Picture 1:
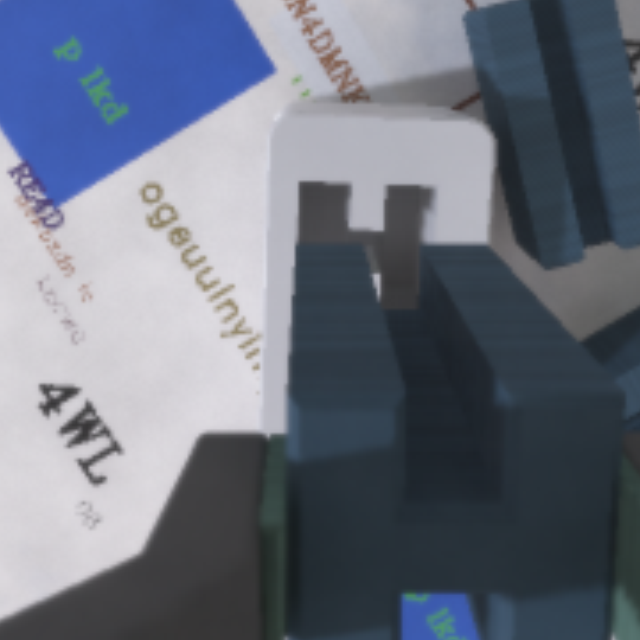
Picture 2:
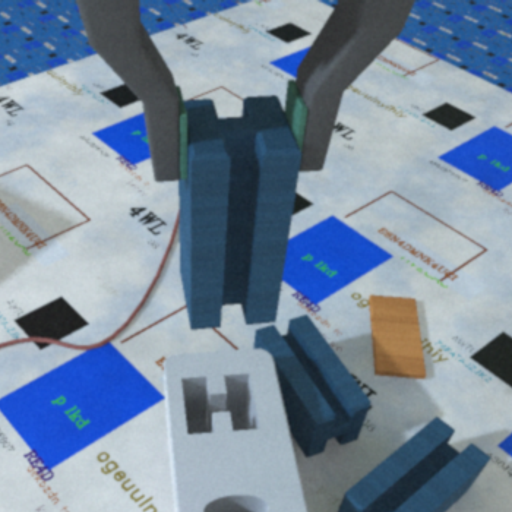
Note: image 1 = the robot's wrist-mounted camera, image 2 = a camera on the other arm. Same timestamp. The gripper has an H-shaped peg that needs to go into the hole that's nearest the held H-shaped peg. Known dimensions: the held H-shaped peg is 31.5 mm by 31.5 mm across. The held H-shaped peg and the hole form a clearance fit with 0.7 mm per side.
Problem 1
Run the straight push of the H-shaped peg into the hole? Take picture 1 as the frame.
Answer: No. Roll the H-shaped peg 2 degrees clockwise, as seen from its back end. Then push it straight in.
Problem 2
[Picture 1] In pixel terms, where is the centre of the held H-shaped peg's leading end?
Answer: (389, 333)
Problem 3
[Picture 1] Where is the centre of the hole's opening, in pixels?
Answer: (365, 251)
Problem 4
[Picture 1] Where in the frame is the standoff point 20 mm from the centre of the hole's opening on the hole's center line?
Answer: (371, 271)
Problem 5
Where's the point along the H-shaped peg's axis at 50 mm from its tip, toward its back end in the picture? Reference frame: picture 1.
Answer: (428, 467)
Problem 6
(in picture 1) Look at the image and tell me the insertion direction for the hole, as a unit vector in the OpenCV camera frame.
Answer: [0.00, -0.16, 0.99]
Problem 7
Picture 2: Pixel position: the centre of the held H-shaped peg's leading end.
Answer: (226, 298)
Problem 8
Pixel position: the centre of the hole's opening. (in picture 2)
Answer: (219, 402)
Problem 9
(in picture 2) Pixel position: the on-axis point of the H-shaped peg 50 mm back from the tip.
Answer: (233, 180)
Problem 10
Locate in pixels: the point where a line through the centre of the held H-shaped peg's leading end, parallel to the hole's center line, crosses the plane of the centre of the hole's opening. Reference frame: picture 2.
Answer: (220, 402)
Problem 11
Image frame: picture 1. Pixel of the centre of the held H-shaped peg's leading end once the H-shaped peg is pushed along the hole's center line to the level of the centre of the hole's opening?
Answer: (366, 251)
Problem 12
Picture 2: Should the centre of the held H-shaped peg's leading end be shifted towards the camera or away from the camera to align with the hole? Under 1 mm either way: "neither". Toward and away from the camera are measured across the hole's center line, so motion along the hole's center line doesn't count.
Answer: neither
